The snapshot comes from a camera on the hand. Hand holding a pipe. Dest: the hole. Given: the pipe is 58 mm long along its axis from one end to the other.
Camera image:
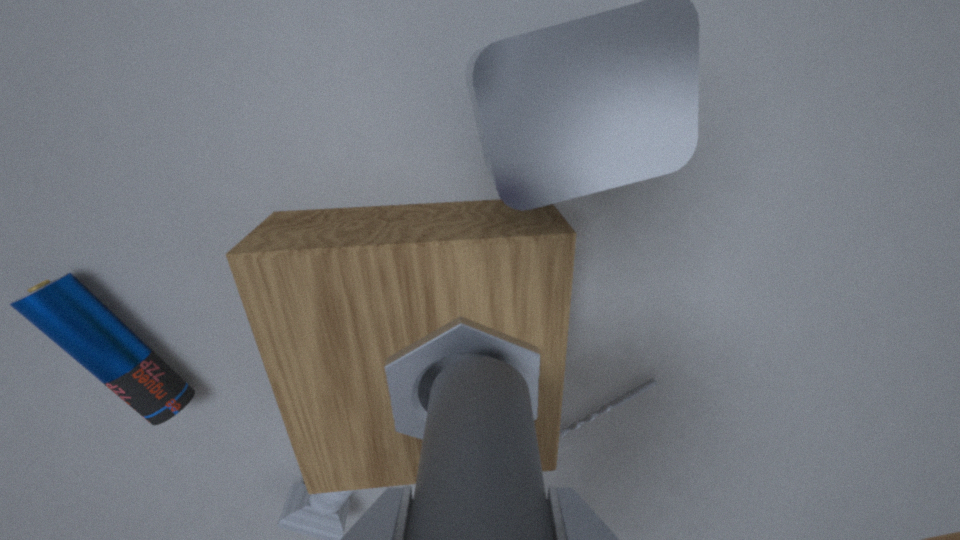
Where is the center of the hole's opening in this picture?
(465, 395)

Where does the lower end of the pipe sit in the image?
(479, 397)

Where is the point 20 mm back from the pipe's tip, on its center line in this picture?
(479, 448)

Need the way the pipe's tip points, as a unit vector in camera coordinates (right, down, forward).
[0.00, -0.42, 0.91]

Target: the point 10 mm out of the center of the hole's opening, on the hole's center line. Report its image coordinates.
(467, 418)

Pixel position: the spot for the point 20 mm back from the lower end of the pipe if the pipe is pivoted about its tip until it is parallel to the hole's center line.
(486, 450)

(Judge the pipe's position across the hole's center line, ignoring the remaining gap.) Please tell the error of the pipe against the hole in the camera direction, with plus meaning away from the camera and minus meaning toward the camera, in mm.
-5 mm

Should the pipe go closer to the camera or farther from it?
Farther

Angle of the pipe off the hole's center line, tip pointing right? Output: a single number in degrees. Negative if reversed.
5

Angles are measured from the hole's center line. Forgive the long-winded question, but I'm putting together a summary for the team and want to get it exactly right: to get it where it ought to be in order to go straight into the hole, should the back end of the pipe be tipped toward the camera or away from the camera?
Away
